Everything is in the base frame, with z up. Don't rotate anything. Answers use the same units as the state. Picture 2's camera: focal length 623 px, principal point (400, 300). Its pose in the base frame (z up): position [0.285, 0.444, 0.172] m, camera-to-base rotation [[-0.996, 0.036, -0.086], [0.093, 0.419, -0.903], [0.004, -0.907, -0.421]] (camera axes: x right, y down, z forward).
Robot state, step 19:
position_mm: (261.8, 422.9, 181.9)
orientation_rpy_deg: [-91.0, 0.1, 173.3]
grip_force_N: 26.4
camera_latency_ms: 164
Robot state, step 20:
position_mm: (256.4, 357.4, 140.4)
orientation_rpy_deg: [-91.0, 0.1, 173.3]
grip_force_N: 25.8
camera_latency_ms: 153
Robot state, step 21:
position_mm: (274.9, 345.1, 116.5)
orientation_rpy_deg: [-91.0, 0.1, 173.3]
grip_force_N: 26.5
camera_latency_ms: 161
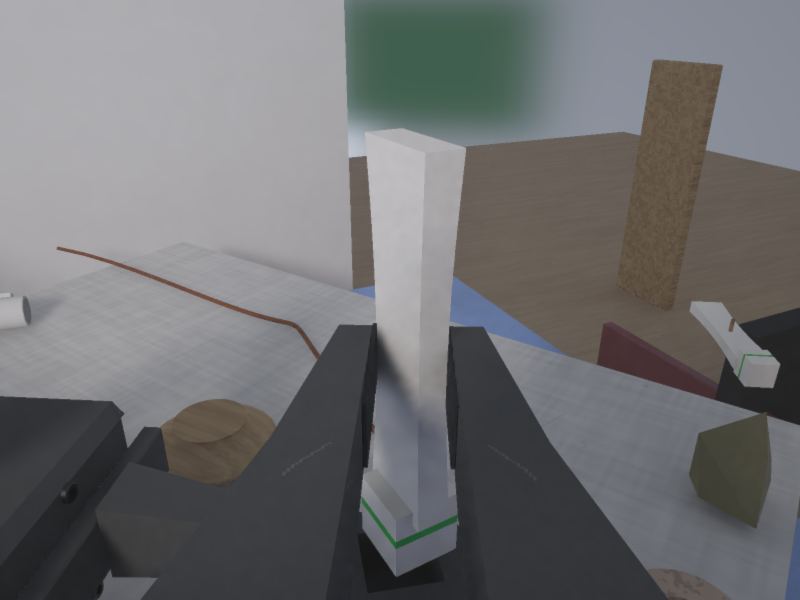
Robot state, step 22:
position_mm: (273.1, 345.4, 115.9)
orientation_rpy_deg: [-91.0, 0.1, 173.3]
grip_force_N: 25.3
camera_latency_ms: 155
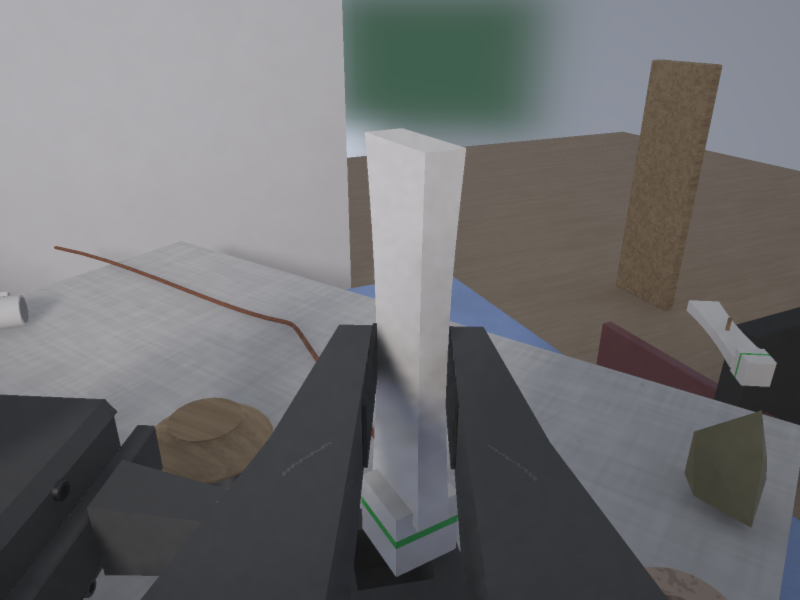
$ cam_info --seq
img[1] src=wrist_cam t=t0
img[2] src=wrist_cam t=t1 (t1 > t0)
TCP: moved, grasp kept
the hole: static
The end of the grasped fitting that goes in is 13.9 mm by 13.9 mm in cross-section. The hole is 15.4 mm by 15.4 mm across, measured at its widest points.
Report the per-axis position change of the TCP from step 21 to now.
(-1.8, 0.3, -0.6)
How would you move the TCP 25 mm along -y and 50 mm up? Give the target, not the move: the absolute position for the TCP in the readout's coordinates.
(273.1, 320.4, 165.9)
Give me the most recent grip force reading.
25.3 N
